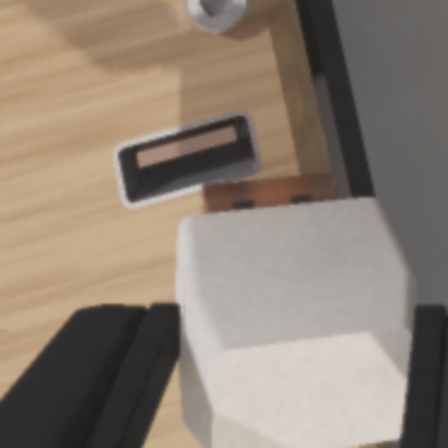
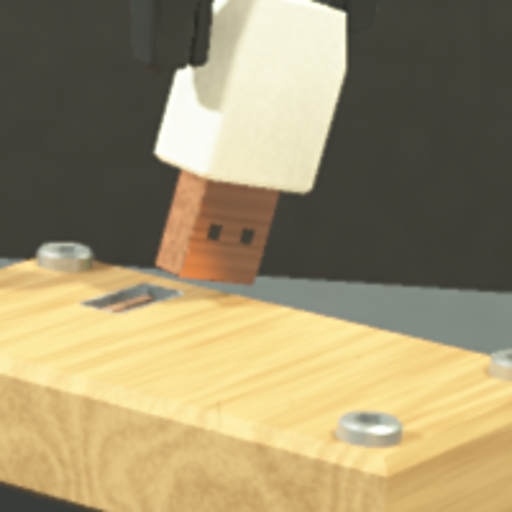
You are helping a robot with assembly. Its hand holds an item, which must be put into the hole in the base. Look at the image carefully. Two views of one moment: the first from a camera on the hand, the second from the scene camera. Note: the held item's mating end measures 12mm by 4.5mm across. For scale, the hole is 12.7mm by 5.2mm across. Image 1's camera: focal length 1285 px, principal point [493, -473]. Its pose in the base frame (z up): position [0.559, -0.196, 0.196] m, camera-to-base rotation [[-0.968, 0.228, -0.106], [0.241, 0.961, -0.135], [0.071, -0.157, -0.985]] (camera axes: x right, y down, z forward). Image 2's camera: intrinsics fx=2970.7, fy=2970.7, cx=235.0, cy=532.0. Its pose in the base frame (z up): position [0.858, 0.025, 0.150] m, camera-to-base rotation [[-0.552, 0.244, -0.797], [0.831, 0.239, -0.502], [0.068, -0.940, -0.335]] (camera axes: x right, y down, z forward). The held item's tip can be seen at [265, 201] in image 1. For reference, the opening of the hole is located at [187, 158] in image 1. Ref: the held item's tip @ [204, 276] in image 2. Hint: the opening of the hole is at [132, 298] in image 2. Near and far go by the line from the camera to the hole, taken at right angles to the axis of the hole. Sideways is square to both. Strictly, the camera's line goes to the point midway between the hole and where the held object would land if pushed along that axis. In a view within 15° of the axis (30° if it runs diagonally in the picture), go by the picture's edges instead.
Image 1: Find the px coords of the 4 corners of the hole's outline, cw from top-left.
[116, 149], [246, 113], [257, 168], [127, 204]
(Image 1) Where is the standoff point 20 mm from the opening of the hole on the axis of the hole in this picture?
[147, 238]
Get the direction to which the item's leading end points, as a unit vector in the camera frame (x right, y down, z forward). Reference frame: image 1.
[-0.28, 0.08, 0.96]
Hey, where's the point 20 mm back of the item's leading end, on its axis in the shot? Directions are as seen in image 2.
[251, 107]
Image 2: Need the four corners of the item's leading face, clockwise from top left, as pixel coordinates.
[154, 266], [228, 274], [254, 286], [179, 277]
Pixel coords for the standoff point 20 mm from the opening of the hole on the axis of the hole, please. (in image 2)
[142, 125]
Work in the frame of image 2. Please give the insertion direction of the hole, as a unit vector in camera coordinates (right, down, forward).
[-0.07, 0.94, 0.33]
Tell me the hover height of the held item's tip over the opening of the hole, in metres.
0.0024
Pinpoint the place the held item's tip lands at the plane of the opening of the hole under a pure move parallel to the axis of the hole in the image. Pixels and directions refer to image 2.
[203, 296]
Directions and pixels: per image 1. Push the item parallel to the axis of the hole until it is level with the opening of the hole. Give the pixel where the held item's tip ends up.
[268, 192]
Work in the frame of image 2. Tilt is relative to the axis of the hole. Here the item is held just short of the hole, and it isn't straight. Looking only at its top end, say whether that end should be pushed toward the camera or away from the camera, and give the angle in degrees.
Toward the camera, 5°
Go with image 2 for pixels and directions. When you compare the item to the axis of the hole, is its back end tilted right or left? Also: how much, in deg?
12° right
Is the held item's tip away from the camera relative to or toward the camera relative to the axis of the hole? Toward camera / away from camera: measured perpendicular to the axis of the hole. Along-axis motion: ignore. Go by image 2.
Away
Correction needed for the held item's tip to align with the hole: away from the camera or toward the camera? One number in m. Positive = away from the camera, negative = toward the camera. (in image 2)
-0.0028
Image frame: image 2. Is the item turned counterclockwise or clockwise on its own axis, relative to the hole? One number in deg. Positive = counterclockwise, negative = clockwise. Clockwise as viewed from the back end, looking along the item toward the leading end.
-14
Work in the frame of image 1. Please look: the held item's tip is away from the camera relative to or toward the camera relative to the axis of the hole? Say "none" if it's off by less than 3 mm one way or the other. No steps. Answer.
none
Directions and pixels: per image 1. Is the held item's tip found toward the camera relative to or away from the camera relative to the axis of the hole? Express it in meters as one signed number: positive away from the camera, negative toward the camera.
0.0003
